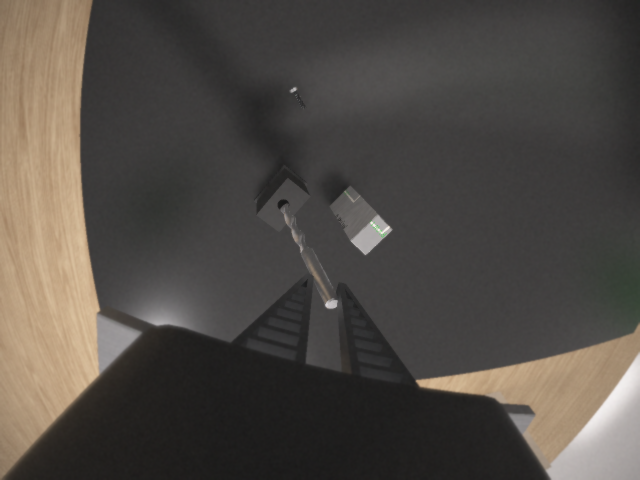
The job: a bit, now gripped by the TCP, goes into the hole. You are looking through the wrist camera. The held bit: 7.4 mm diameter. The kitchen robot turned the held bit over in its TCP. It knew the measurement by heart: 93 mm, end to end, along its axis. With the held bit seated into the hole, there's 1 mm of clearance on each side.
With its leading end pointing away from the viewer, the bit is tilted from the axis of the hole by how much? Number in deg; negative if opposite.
-14.0

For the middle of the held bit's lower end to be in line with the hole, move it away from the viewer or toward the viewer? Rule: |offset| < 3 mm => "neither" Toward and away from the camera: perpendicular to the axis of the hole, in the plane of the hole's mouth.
Away

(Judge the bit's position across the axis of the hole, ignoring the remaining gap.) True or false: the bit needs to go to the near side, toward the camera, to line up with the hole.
False

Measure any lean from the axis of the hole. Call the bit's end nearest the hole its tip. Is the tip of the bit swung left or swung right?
It's swung left.

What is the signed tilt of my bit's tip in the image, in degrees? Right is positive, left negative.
-8.1°
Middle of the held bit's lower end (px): (284, 207)
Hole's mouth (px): (283, 205)
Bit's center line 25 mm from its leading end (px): (294, 226)
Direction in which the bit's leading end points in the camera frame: [-0.33, -0.57, 0.75]
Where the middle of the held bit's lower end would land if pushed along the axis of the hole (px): (282, 196)
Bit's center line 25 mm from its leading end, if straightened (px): (287, 219)
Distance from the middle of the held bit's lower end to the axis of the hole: 7 mm
